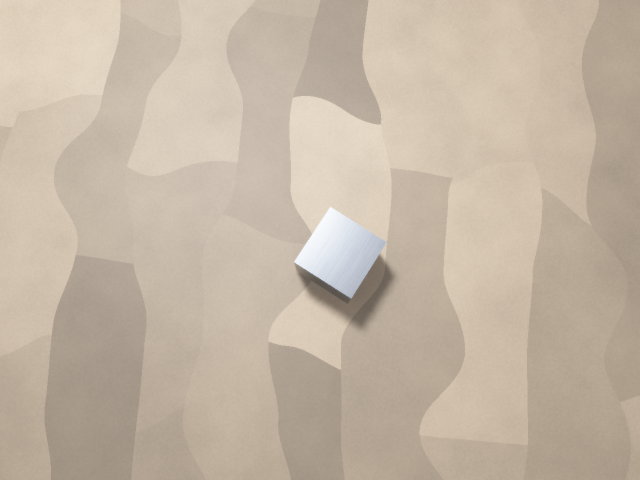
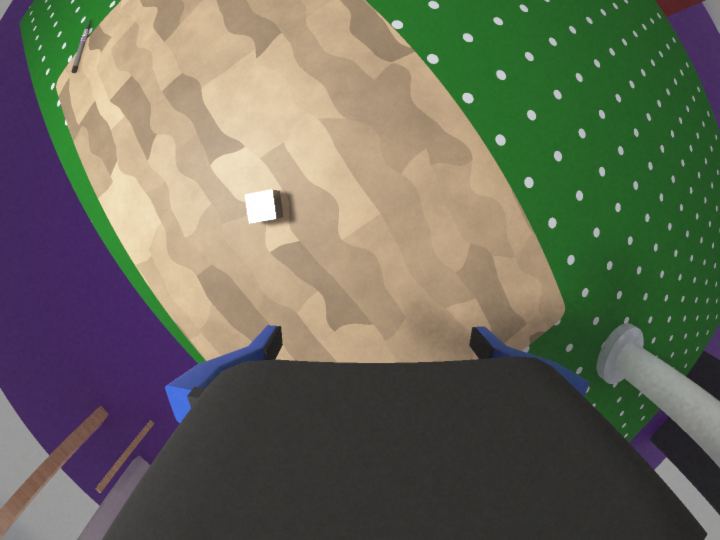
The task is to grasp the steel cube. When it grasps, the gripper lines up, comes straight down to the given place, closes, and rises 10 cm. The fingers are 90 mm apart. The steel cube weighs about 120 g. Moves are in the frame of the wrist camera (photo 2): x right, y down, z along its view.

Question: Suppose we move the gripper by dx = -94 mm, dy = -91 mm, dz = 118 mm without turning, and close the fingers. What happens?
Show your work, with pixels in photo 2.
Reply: Open fingertips: (220, 205) and (313, 202)
Their height above the table: 8 mm
Way in: clear.
The fingers overlap it by 17 mm from their tips.
Width at the pads: 25 mm
Once gripped, the pads press on it about 5° from head-on.
Weight: about 120 g
Center of mass: (264, 206), 3 mm horizontally from the middle of where it's gripped
The pads can hold that.
Answer: It's held firmly, and lifts cleanly.

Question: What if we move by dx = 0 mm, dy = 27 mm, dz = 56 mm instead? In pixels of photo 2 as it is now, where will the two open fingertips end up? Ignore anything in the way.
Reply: (305, 355) and (438, 356)

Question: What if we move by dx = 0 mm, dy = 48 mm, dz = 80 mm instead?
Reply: (311, 373) and (429, 373)

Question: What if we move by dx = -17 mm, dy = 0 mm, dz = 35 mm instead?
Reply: (270, 321) and (422, 324)

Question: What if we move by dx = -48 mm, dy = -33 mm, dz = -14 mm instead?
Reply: (178, 264) and (373, 267)

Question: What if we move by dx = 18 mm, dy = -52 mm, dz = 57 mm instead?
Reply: (330, 236) and (464, 239)

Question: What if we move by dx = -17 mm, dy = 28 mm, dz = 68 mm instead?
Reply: (285, 352) and (411, 354)

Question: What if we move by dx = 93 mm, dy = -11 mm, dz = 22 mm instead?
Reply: (462, 306) and (582, 302)

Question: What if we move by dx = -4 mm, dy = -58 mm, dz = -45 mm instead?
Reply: (234, 187) and (506, 193)
